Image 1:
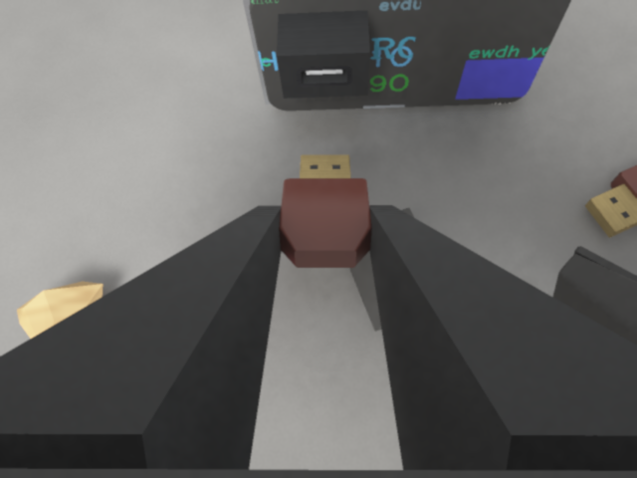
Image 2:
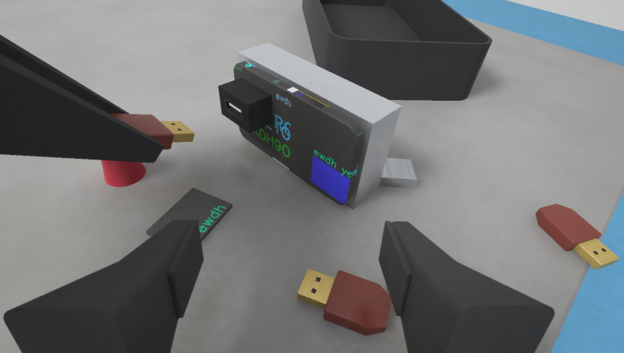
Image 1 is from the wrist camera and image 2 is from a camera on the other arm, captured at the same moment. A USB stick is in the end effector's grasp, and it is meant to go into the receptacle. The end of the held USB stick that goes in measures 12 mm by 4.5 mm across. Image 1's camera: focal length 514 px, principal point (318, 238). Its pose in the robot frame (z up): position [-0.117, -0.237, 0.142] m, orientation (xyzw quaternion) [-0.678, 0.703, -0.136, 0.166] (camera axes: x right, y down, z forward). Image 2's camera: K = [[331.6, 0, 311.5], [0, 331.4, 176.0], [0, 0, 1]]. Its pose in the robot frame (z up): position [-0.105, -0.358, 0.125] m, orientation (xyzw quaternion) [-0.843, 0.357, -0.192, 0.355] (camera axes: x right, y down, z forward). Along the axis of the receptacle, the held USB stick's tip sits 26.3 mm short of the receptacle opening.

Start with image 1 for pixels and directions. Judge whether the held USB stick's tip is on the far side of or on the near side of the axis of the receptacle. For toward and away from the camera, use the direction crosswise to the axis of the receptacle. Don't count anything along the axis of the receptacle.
far side

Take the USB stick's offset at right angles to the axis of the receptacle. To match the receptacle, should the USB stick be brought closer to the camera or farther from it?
Closer

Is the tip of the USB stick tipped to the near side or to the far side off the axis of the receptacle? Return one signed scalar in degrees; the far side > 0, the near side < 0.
24

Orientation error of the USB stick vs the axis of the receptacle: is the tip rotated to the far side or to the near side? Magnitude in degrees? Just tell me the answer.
24° to the far side

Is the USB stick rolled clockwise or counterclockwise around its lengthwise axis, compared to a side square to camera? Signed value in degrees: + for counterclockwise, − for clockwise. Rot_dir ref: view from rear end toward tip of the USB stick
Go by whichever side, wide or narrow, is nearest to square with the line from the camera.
0

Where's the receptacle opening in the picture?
(324, 76)

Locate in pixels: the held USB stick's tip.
(325, 162)

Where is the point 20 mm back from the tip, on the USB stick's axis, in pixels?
(325, 212)

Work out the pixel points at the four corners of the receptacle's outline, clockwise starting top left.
(300, 71), (347, 69), (347, 82), (302, 83)

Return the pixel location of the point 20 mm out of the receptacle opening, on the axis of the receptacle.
(324, 138)

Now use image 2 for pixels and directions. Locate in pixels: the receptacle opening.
(233, 109)

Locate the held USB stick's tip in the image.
(186, 131)

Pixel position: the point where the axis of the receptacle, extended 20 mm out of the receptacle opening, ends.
(198, 124)

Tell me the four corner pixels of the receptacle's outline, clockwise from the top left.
(226, 100), (241, 110), (241, 119), (227, 108)

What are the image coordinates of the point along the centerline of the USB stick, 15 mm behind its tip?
(155, 131)

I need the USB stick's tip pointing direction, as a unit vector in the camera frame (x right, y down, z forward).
[0.59, -0.12, 0.80]

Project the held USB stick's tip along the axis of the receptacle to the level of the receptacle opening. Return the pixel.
(234, 111)

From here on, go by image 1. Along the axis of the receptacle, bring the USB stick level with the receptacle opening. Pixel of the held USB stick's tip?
(324, 79)
